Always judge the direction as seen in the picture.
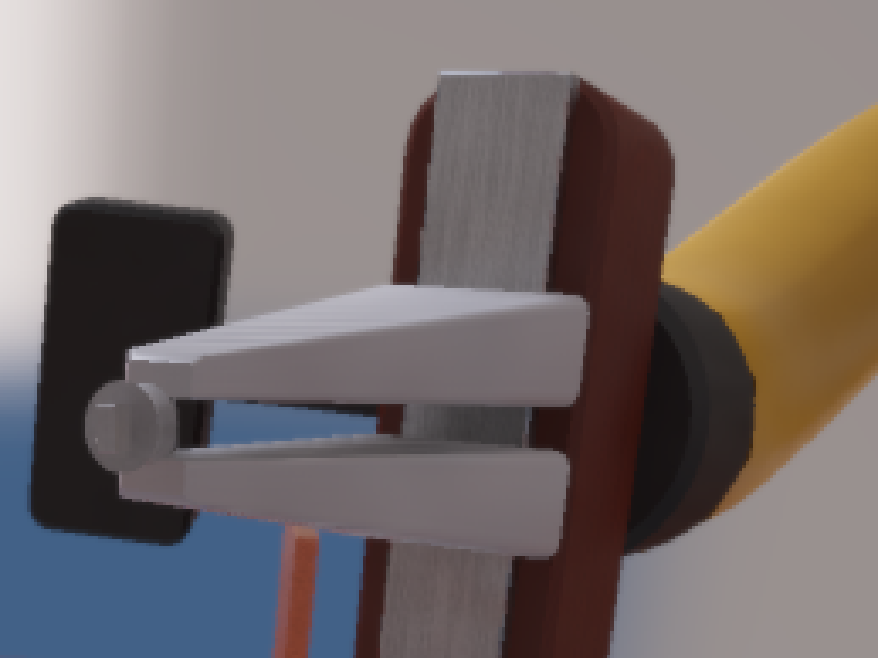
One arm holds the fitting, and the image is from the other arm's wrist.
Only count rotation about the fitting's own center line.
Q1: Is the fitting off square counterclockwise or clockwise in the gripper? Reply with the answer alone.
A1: counterclockwise

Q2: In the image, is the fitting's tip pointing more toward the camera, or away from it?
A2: toward

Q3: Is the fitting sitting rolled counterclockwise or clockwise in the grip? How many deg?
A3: counterclockwise, 6°
